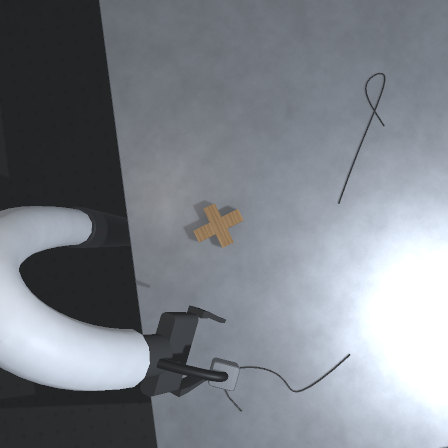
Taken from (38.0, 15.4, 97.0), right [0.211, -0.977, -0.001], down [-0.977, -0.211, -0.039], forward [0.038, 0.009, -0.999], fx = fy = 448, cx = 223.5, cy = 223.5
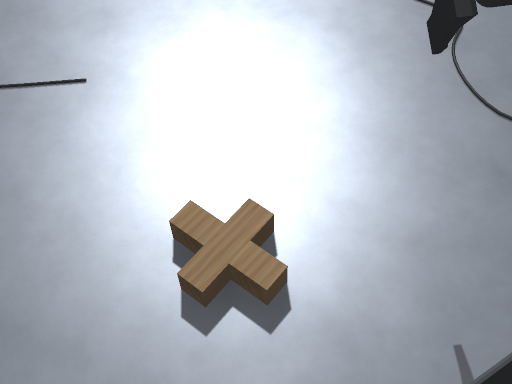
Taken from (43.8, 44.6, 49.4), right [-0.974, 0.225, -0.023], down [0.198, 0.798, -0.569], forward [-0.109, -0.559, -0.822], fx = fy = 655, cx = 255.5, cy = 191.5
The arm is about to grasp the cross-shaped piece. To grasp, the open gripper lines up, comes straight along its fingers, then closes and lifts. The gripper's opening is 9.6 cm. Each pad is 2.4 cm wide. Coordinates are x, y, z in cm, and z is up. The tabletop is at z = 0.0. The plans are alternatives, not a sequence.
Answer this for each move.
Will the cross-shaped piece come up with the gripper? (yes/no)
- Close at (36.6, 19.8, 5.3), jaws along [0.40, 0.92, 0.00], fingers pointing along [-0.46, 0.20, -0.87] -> no
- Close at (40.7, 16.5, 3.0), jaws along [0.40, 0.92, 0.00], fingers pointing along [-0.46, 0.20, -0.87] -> no
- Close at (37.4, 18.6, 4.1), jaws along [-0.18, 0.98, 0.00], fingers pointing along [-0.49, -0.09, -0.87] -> no
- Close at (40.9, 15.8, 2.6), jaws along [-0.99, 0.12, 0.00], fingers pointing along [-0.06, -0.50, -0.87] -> no
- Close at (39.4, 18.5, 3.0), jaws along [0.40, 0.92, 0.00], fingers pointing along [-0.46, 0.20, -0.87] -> no
